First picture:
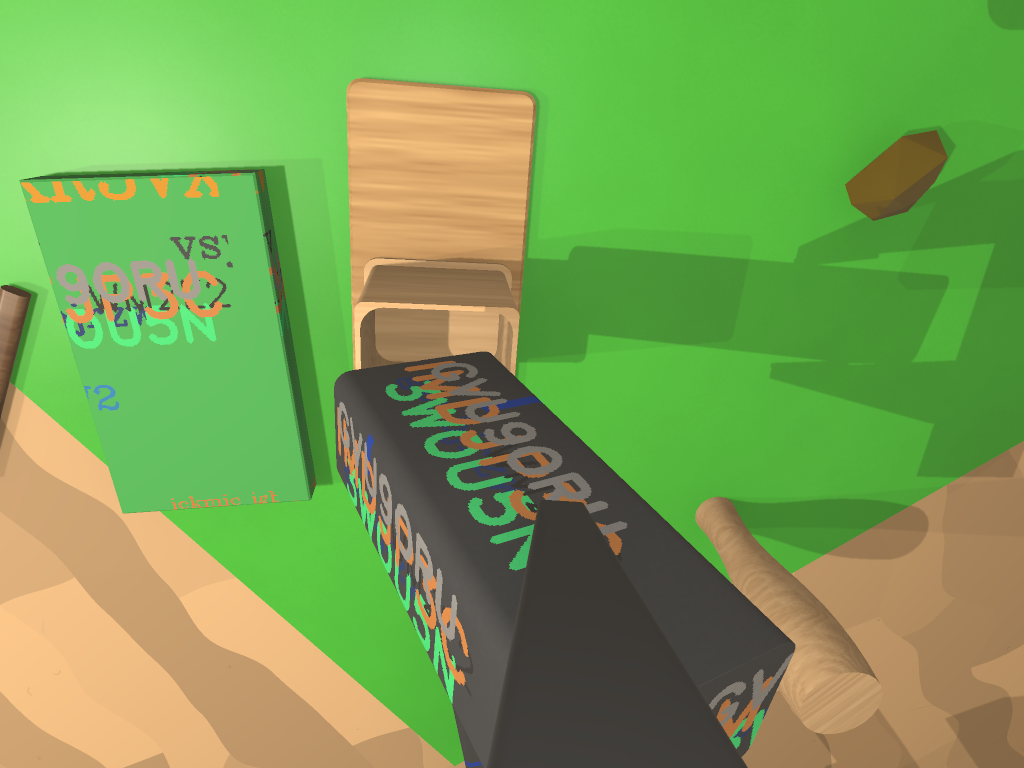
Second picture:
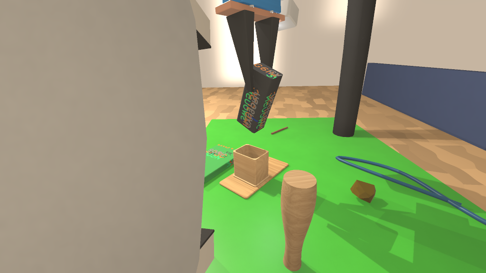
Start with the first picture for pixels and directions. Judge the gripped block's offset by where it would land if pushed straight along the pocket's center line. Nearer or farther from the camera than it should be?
nearer
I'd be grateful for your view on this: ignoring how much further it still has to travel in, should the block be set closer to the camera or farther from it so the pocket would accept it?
farther
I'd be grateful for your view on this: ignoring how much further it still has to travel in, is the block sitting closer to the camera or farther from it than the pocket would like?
closer
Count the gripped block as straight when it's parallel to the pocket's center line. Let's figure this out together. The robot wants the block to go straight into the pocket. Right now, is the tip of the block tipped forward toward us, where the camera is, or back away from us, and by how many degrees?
Forward toward us, 6 degrees.
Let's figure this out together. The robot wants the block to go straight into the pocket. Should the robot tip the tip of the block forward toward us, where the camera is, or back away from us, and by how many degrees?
Back away from us, 6 degrees.
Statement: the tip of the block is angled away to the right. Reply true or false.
false
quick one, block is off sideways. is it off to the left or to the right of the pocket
to the left
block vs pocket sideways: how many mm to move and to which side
4 mm, right
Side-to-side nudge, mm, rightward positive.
4 mm
